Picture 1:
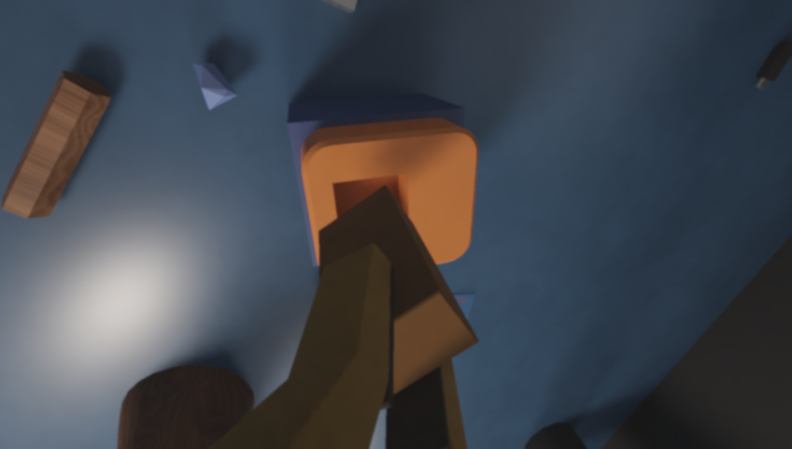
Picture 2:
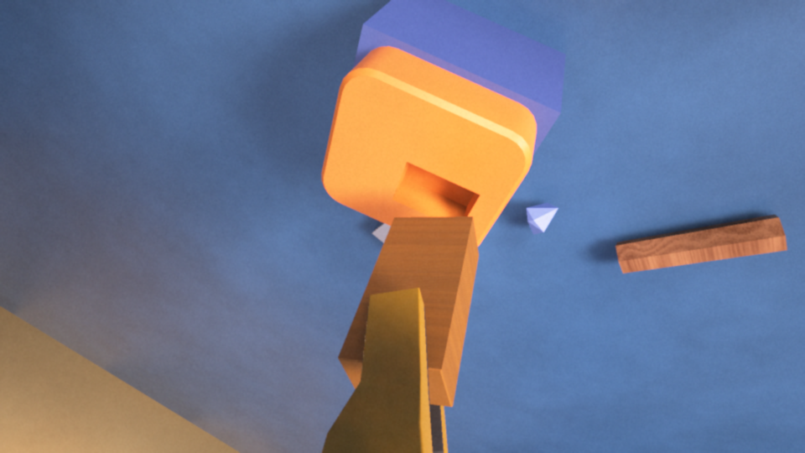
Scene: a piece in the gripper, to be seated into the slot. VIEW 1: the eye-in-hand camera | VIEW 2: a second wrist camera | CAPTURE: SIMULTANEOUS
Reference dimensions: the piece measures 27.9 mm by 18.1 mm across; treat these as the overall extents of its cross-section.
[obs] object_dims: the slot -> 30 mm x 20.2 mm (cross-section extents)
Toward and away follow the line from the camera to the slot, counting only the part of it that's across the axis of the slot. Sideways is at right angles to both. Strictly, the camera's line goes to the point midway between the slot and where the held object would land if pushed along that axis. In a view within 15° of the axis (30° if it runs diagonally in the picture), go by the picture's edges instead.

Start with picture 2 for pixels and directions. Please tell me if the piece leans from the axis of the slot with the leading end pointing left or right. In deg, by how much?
Left, 3.1°
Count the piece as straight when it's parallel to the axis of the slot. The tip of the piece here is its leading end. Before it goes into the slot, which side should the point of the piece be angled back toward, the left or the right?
It should be angled back toward the right.
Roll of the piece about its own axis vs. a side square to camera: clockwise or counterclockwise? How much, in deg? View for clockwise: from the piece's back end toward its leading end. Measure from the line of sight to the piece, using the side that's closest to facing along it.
Counterclockwise, 21.2°
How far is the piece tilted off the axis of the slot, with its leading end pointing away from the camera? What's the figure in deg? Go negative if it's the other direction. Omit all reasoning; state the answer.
-0.4
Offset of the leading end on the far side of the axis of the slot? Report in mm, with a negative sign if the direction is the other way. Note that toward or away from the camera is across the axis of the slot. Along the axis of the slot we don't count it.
+0.3
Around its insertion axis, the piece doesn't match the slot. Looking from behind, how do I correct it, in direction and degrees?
Clockwise by 30.3°
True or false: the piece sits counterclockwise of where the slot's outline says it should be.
True.
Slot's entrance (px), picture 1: (372, 201)
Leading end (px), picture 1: (366, 226)
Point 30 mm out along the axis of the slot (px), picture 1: (391, 237)
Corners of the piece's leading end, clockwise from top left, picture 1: (318, 230), (385, 184), (412, 221), (349, 264)
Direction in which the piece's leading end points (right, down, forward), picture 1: [-0.21, -0.45, 0.87]
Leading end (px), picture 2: (437, 235)
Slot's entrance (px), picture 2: (434, 197)
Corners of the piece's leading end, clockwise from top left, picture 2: (394, 216), (473, 215), (479, 254), (405, 252)
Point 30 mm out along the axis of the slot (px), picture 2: (412, 249)
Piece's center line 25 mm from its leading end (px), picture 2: (422, 289)
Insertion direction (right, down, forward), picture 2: [0.30, -0.64, 0.71]
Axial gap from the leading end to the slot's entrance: 19.1 mm
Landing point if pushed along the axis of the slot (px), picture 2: (448, 203)
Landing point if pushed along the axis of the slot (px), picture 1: (357, 204)
